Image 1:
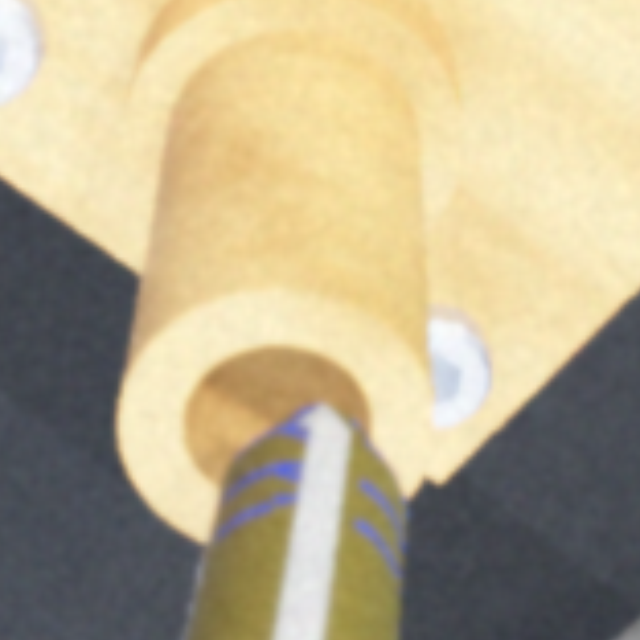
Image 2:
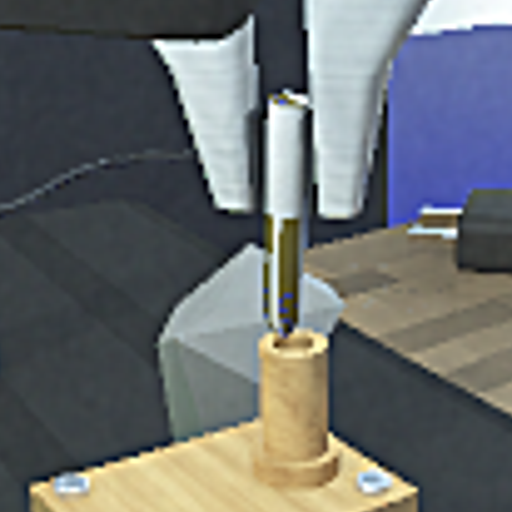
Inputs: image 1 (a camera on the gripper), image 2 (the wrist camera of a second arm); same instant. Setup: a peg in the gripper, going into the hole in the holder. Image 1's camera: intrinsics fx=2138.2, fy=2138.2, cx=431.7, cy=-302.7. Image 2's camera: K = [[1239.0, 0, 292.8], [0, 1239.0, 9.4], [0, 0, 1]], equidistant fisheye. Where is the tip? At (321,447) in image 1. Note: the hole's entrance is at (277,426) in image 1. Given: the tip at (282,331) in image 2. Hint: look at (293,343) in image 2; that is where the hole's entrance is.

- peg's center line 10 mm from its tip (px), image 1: (293,624)
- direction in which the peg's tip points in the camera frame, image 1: [0.04, -0.20, 0.98]
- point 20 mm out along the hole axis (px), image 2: (291,232)
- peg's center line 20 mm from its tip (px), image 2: (285,226)
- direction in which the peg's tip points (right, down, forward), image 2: [-0.02, 0.96, 0.28]
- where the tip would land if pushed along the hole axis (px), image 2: (282,343)
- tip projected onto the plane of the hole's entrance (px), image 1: (322,408)

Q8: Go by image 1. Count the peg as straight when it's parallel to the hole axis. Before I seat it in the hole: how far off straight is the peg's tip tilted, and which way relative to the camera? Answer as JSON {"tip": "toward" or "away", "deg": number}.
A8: {"tip": "away", "deg": 6}

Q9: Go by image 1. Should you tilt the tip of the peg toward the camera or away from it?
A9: toward

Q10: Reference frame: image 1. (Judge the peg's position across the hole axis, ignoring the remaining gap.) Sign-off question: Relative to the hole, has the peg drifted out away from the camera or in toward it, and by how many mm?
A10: In toward the camera, 0.8 mm

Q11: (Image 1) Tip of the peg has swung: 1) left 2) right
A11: 2

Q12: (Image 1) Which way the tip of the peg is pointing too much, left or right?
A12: It points too much to the right.

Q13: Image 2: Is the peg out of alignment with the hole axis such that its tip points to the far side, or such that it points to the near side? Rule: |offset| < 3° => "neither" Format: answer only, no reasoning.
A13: far side
